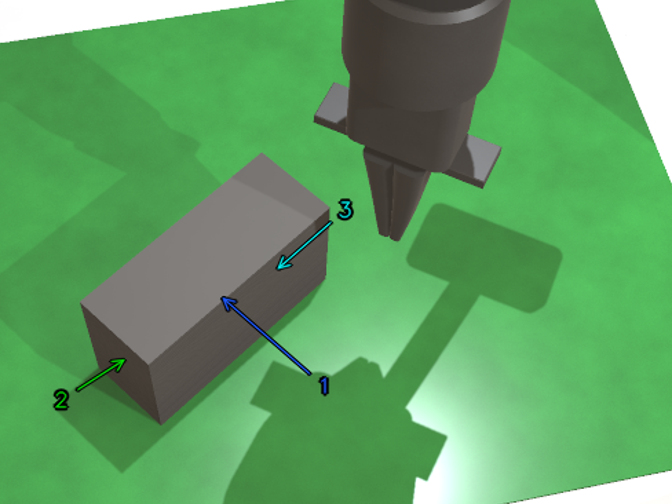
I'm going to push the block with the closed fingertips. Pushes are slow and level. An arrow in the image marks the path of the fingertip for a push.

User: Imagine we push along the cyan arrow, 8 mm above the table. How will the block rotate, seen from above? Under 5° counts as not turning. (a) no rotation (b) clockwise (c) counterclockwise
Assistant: a
